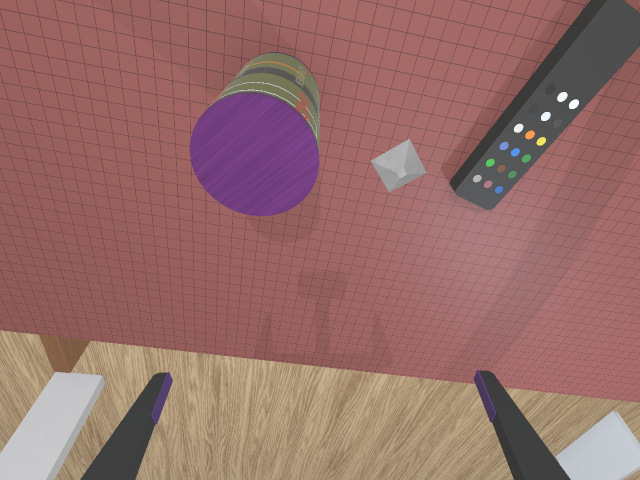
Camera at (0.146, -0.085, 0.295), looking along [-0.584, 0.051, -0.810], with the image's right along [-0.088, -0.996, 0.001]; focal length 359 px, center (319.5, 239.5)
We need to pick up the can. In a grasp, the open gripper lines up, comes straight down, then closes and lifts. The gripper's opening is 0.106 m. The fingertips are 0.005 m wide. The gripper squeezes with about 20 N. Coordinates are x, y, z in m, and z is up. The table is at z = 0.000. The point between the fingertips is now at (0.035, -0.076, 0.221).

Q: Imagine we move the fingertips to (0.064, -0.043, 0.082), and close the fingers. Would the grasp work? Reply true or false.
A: true

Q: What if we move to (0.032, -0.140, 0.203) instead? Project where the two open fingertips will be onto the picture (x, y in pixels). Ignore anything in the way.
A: (351, 328) and (626, 326)

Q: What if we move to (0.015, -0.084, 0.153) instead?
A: (240, 283) and (439, 281)

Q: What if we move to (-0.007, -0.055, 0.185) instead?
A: (182, 362) and (393, 361)
